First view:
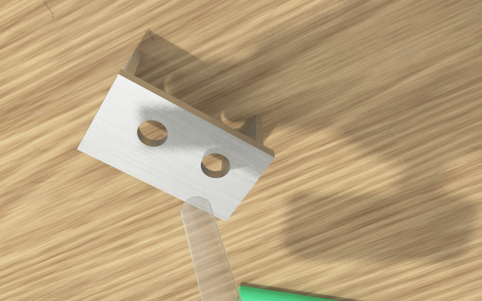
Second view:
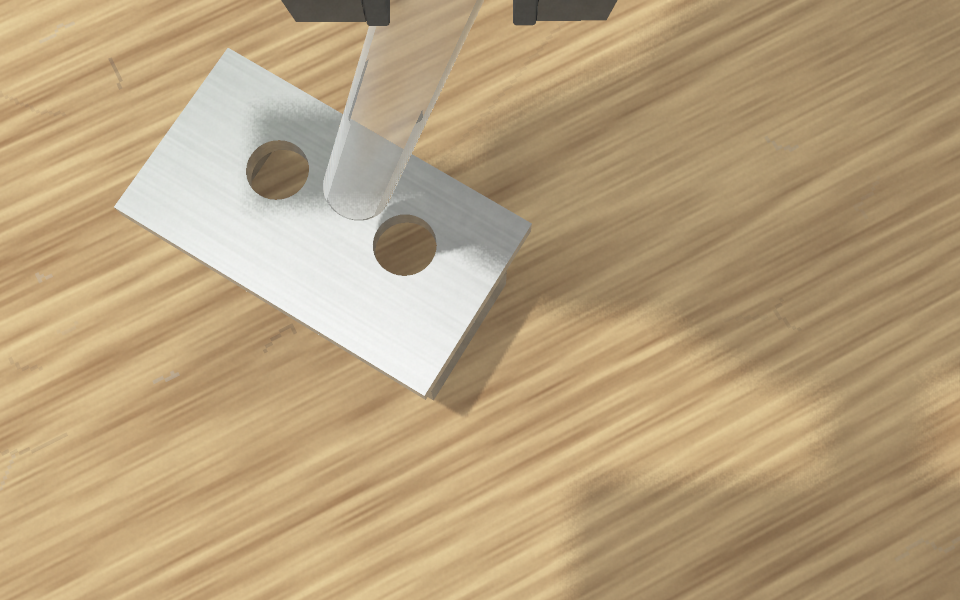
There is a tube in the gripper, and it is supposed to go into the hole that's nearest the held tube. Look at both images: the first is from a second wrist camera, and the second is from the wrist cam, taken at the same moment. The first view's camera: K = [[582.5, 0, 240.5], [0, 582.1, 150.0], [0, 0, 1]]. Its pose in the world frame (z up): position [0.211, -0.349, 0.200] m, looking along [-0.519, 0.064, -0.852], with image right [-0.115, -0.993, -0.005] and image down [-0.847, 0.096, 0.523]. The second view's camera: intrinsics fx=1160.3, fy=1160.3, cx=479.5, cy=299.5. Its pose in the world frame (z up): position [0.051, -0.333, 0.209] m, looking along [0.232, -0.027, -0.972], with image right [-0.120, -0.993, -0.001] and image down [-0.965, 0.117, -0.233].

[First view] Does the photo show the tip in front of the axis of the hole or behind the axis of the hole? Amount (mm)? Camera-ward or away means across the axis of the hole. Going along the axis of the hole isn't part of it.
0 mm
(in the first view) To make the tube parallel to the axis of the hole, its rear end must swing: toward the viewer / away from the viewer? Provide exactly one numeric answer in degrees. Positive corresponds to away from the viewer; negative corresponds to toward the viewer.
3
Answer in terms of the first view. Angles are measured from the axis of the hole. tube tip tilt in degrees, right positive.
-13
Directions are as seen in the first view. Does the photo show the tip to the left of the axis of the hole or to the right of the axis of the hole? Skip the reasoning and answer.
Left
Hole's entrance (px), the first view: (215, 165)
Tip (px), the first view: (195, 207)
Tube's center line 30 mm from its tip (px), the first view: (213, 272)
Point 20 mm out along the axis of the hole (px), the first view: (212, 200)
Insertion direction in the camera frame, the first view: [0.00, -0.52, 0.85]
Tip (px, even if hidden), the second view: (356, 190)
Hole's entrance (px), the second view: (404, 244)
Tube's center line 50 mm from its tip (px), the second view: (422, 16)
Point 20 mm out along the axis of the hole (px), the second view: (395, 205)
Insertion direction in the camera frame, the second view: [0.00, 0.23, 0.97]
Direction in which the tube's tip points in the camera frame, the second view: [-0.23, 0.25, 0.94]
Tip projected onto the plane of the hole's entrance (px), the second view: (372, 240)
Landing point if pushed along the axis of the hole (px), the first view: (200, 164)
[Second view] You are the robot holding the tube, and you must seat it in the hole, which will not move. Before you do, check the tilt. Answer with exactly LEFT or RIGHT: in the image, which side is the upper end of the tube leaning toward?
RIGHT
